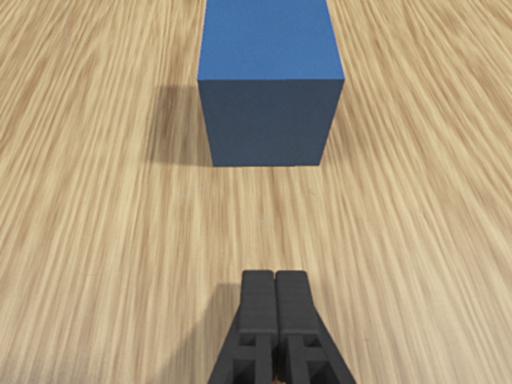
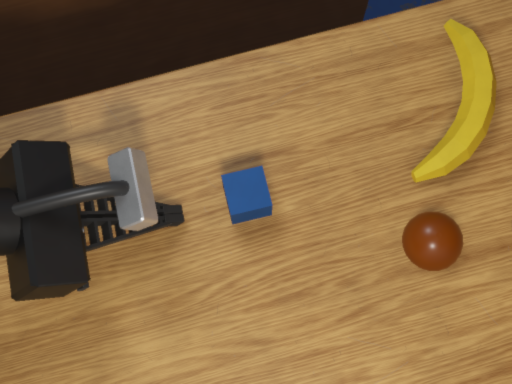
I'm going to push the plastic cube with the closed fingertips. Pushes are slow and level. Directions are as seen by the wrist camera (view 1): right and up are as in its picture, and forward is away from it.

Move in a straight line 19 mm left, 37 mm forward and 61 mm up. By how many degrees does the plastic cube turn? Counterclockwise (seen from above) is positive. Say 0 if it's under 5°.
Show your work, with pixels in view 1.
The push goes from (273, 292) to (222, 116).
In view 1, it goes mostly up.
The center of mass is at (266, 88). Projected to the push's height, it's at (265, 115).
The push's line passes left of the center of mass.
Pushing up, left of the center of mass, turns it clockwise.
Answer: -30
